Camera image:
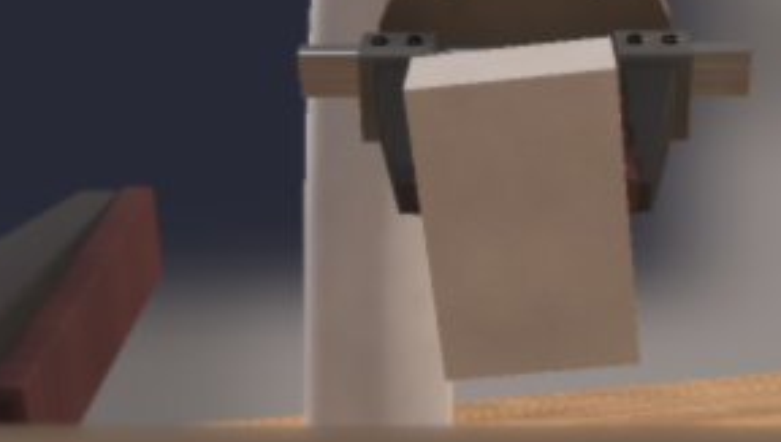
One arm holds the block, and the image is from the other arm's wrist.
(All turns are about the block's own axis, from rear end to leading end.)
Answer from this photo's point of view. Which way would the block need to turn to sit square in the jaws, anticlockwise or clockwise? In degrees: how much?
Clockwise, 5.7°
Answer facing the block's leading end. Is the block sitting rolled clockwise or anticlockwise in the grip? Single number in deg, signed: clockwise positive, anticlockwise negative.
-5.7
